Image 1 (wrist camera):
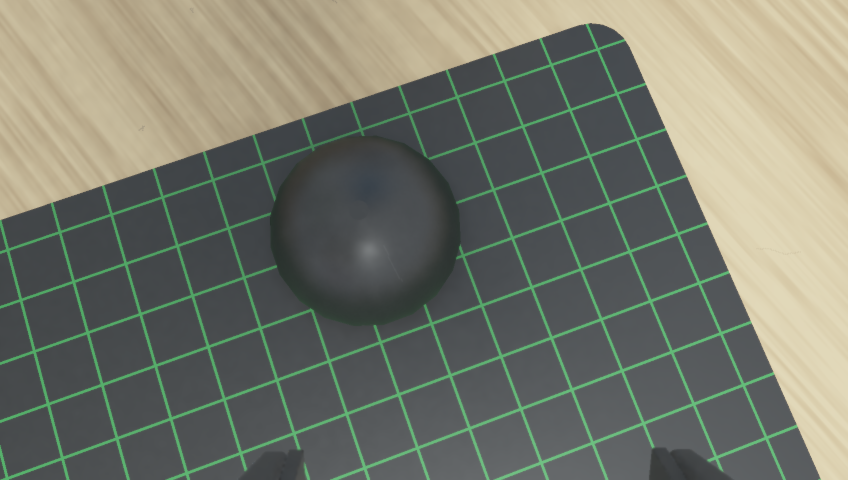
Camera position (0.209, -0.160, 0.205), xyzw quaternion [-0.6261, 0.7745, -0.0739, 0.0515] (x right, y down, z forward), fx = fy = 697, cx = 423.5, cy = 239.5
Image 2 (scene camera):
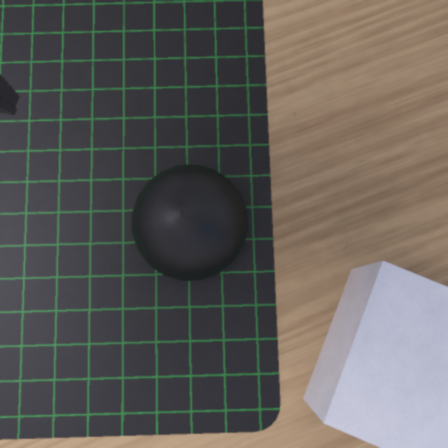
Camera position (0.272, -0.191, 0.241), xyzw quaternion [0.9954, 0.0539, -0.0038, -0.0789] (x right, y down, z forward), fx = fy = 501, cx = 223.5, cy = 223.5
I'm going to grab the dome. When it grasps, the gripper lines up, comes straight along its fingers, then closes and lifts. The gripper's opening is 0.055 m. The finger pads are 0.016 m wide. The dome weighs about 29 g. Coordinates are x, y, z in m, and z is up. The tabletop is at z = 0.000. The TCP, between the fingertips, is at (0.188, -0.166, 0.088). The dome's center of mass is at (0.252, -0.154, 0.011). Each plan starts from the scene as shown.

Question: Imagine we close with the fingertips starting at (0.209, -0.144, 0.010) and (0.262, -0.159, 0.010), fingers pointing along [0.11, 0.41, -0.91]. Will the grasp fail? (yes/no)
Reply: yes

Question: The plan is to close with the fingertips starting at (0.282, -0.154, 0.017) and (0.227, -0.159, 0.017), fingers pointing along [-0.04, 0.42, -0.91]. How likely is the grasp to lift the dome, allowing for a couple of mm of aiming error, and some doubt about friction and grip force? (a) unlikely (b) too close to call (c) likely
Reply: b
